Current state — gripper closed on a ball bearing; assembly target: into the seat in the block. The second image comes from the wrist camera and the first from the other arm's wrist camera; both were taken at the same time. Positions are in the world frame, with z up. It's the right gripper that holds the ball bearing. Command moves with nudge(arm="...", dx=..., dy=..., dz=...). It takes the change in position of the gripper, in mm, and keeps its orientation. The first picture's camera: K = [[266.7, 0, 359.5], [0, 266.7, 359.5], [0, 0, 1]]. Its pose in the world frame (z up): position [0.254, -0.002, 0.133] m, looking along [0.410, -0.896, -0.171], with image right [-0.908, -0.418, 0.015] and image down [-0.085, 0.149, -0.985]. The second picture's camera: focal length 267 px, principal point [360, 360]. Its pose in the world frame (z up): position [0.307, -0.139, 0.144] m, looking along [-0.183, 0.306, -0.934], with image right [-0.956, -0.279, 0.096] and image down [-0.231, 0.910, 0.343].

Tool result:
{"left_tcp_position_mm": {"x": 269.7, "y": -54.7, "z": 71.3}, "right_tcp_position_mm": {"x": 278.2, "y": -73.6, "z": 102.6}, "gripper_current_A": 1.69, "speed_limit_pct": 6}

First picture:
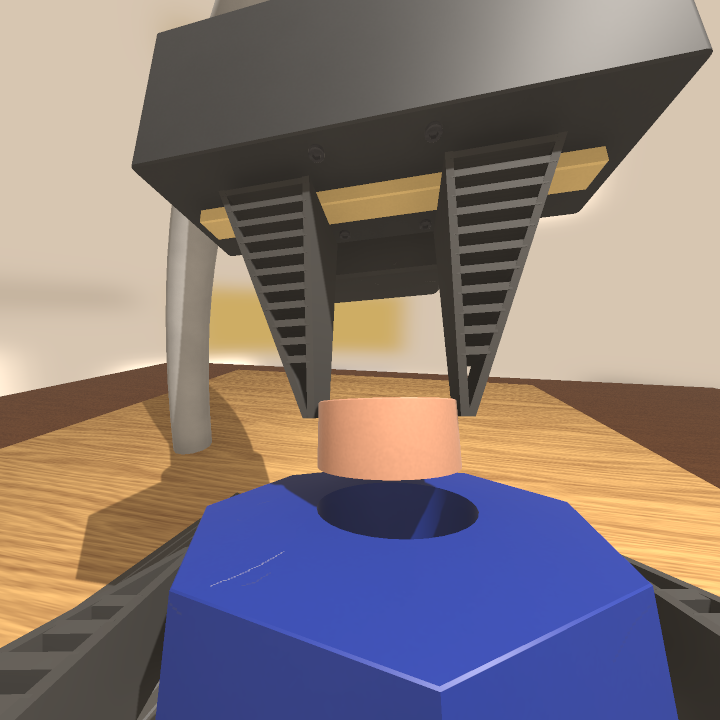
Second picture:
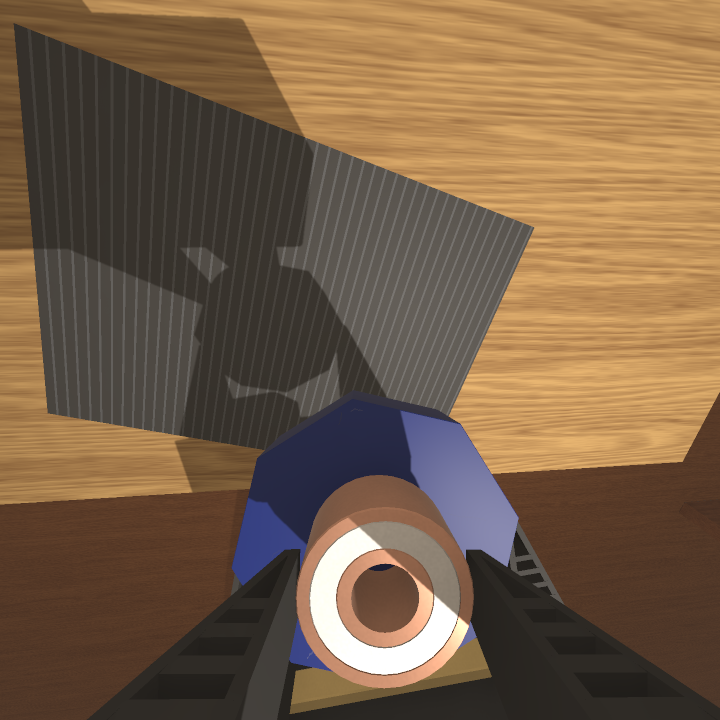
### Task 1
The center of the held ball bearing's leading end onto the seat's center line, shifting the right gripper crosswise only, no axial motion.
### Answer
nudge(arm="right", dx=-2.8, dy=3.7, dz=1.7)
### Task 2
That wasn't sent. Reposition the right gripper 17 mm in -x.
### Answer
nudge(arm="right", dx=-17.0, dy=0.0, dz=0.0)
